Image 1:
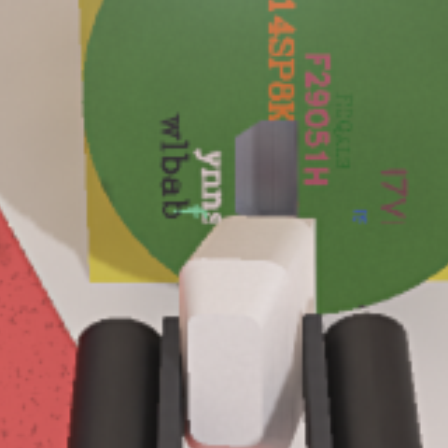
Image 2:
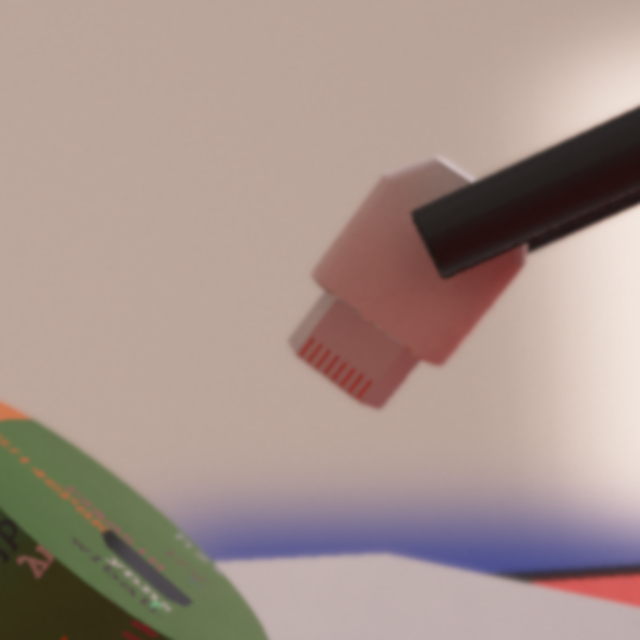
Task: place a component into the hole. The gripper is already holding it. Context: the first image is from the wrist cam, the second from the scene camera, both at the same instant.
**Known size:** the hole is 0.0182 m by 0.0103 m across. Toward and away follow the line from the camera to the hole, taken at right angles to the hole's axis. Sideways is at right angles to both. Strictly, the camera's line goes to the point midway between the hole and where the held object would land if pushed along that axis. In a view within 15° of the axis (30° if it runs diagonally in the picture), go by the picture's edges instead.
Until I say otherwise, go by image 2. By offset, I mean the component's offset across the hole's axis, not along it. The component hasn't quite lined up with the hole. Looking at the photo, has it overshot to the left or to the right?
It has overshot to the right.
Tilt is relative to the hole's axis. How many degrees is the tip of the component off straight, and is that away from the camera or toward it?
11°, away from the camera
